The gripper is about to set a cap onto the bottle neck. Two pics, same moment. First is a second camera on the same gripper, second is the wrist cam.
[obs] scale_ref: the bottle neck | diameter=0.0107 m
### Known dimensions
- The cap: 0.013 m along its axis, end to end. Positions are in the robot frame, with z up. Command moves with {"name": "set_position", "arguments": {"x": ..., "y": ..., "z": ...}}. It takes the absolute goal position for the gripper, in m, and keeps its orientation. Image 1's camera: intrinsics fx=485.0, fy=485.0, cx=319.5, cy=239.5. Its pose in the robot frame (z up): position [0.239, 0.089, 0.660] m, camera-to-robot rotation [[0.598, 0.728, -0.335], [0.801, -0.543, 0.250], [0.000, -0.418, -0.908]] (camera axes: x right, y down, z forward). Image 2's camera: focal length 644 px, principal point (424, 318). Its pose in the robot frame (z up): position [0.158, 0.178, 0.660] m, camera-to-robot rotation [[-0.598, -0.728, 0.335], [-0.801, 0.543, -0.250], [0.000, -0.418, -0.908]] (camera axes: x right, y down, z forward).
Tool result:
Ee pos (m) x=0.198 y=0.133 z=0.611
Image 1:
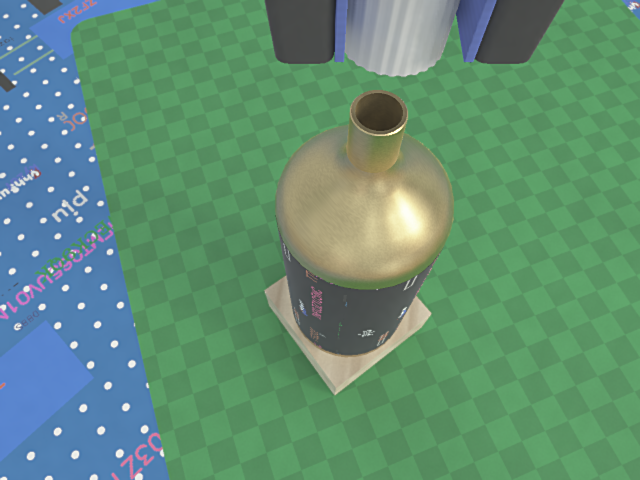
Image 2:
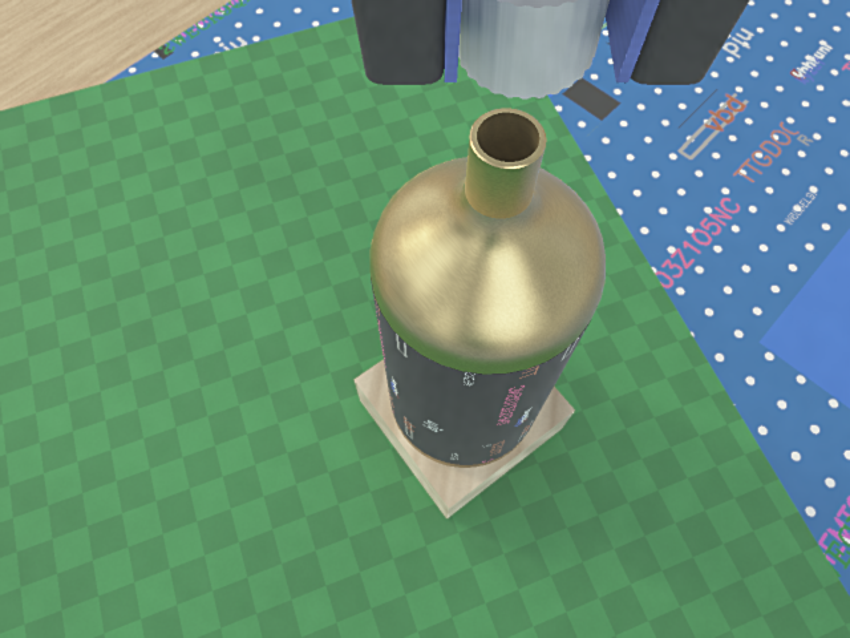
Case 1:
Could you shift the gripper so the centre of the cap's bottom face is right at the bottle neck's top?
{"name": "set_position", "arguments": {"x": 0.198, "y": 0.133, "z": 0.595}}
